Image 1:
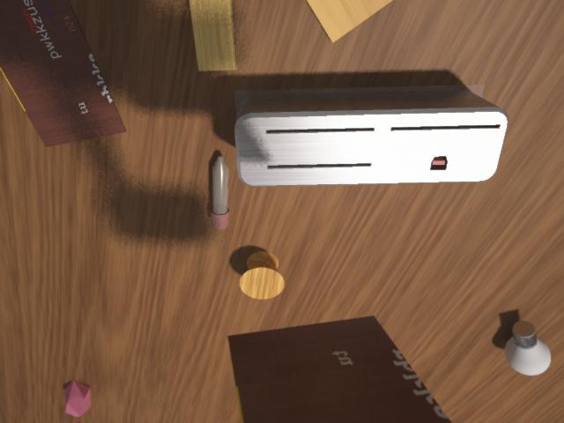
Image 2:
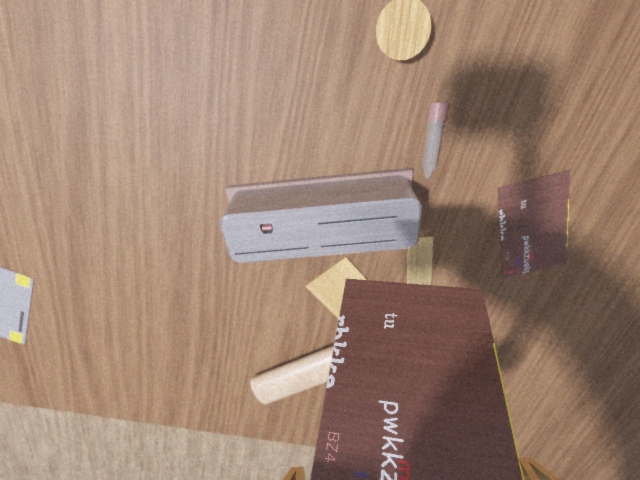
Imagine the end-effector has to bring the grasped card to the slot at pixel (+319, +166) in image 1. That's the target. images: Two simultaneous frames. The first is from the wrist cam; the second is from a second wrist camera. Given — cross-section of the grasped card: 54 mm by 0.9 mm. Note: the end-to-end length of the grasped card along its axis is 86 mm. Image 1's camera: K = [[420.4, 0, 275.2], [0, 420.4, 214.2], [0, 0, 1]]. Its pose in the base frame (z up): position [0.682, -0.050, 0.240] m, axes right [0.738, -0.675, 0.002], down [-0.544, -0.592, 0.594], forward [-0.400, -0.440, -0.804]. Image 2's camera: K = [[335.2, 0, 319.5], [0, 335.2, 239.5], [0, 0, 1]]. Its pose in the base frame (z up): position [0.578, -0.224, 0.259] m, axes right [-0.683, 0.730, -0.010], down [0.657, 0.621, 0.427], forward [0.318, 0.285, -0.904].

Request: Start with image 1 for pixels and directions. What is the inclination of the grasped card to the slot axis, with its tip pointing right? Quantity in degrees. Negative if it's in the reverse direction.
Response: -12.8

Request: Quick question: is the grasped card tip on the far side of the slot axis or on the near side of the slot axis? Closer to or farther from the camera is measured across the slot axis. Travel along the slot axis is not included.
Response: Far side

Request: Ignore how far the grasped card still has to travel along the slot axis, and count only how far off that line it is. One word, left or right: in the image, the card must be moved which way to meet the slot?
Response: right

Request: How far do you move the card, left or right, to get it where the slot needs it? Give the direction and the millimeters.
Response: 17 mm right

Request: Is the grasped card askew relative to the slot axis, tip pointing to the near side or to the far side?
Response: Far side

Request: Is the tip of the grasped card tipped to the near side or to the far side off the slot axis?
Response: Far side
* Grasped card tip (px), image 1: (303, 326)
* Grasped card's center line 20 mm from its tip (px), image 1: (319, 363)
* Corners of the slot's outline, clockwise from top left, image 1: (269, 165), (369, 163), (368, 166), (269, 168)
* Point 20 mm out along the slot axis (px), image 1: (322, 181)
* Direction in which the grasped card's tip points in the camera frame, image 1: [-0.20, -0.35, 0.91]
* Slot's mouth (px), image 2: (357, 220)
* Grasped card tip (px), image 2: (411, 283)
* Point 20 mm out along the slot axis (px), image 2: (360, 236)
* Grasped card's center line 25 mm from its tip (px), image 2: (412, 336)
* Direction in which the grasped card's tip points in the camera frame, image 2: [0.19, -0.65, 0.74]
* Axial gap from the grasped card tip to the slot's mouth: 95 mm
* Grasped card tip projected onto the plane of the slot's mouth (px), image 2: (377, 188)
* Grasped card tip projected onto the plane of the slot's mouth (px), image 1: (293, 204)

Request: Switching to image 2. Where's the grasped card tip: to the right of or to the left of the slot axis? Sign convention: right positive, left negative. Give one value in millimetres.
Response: 18

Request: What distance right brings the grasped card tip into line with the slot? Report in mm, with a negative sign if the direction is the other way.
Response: -18

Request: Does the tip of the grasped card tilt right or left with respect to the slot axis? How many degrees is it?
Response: 13.1° right
